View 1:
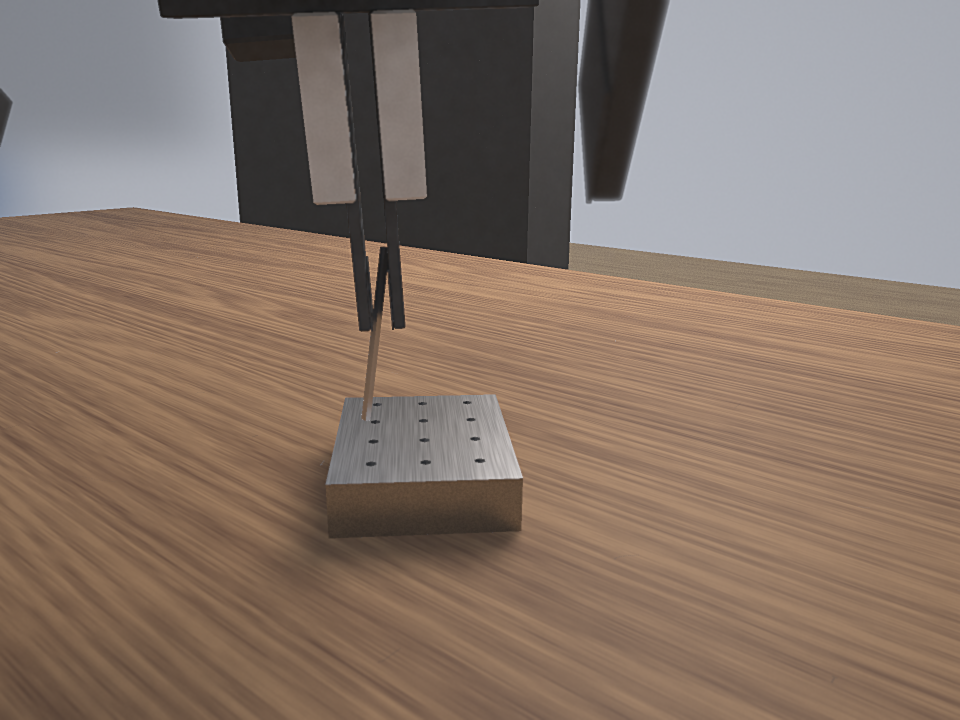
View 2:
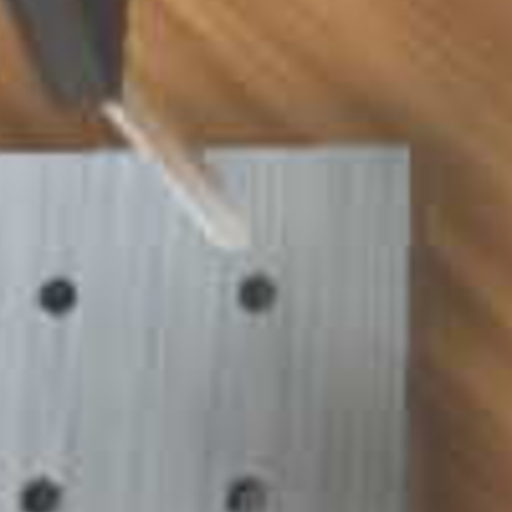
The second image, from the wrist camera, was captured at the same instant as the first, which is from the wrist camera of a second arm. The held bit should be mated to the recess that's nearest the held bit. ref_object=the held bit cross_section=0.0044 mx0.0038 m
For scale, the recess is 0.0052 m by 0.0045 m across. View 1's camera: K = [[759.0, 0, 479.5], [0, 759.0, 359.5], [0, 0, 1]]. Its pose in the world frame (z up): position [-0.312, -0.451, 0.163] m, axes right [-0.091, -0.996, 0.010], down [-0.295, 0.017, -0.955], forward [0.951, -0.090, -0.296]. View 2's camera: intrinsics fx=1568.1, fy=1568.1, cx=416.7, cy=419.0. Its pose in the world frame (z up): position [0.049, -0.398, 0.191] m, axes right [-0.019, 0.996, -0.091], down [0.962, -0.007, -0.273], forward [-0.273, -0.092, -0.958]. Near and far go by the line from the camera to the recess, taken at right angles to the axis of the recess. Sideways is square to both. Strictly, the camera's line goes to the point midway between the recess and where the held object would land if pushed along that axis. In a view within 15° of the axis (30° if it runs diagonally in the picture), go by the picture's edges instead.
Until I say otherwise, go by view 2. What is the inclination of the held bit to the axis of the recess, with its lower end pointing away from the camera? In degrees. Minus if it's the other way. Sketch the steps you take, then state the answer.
If it were straight, the held bit would be seen about 26° from end-on
It's seen about 32° from end-on
Its tail end leans 32 - 26 = 6° away from the camera, so its lower end points toward the camera
Answer: -6
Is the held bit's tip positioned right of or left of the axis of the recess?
Right
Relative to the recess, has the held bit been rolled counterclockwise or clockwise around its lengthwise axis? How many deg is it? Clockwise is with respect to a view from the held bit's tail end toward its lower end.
Hard to tell from this view: probably between 18° clockwise and 16° counterclockwise. I'd look again from closer, or from another side.
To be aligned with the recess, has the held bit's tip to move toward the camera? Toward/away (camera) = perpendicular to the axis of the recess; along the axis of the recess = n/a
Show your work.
View 2: lower end at (234, 234), recess at (256, 293)
View 1: lower end at (365, 419), recess at (371, 463)
Let g be the gap along the axis, d the offset away from view 2's camera, and s the offset to the right in view 2
s ≈ 0.8 mm
In view 2 it looks 6.3 mm out along the axis: 0.4 g + 0.92 d - 0.01 s = 6.3
In view 1 it looks 18.7 mm out along the axis: 0.91 g - 0.38 d - 0.18 s = 18.7
Solving: g = 19.9 mm, d = -1.8 mm
Answer: No
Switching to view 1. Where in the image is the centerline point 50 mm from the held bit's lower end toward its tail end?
(378, 305)
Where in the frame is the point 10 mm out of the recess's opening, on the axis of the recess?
(370, 442)
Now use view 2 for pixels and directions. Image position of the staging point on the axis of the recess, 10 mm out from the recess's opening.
(239, 260)
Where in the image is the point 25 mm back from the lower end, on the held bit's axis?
(139, 111)
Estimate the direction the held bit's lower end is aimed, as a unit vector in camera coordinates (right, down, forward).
[0.22, 0.32, 0.92]
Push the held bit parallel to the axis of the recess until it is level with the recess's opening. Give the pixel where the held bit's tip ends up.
(269, 302)
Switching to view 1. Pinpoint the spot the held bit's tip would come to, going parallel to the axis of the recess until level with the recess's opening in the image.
(367, 462)
